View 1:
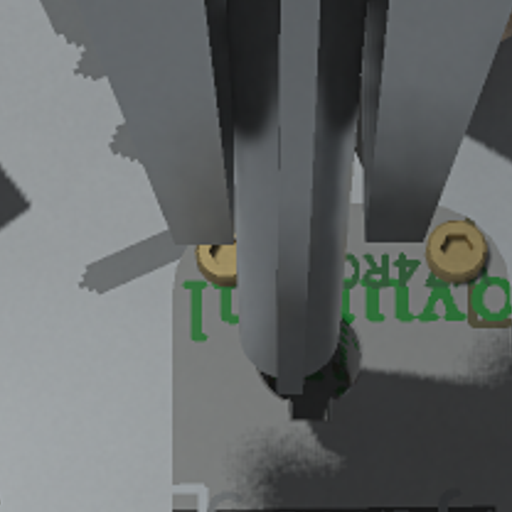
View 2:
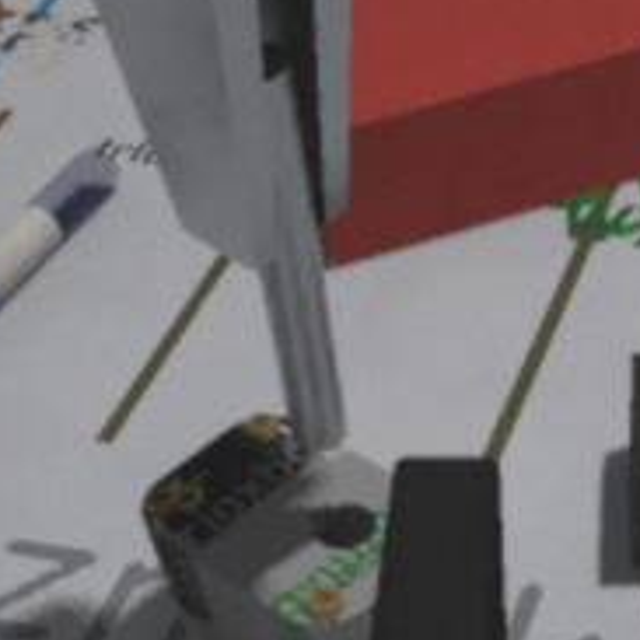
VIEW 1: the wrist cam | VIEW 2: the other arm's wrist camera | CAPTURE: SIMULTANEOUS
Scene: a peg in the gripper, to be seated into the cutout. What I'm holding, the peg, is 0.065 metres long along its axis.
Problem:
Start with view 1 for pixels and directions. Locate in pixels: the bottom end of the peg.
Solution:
[289, 332]

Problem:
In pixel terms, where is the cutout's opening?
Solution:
[309, 354]

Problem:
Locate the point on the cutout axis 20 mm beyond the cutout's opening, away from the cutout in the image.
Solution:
[310, 285]

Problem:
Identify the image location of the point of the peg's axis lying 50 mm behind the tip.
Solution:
[296, 20]

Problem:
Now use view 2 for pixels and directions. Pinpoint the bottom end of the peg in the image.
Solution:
[319, 431]

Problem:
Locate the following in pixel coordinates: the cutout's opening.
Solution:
[345, 525]

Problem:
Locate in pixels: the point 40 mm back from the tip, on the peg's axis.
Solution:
[282, 224]

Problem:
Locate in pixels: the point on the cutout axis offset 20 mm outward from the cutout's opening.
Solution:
[323, 433]

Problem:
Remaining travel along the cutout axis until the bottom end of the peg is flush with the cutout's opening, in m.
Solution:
0.0174 m

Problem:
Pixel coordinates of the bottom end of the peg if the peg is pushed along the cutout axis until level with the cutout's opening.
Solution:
[338, 510]

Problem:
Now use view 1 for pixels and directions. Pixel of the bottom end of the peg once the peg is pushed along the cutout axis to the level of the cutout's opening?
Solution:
[290, 388]

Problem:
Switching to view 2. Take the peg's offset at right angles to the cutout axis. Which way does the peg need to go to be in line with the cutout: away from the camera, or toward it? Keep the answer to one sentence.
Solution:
It needs to go toward the camera.

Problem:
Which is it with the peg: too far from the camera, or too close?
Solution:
Too far from the camera, 3.9 mm.

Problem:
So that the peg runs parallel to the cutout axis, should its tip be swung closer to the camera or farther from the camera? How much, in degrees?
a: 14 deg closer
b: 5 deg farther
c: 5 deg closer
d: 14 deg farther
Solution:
c

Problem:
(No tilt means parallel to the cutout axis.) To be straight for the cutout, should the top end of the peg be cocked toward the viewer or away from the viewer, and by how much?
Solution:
Away from the viewer, 5°

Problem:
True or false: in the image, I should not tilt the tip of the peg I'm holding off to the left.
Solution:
True

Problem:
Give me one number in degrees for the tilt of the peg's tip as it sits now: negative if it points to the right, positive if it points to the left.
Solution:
+2°

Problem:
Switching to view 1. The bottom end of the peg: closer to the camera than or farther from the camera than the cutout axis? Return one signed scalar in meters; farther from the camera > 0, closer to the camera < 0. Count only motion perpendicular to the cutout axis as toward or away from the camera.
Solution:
-0.0034
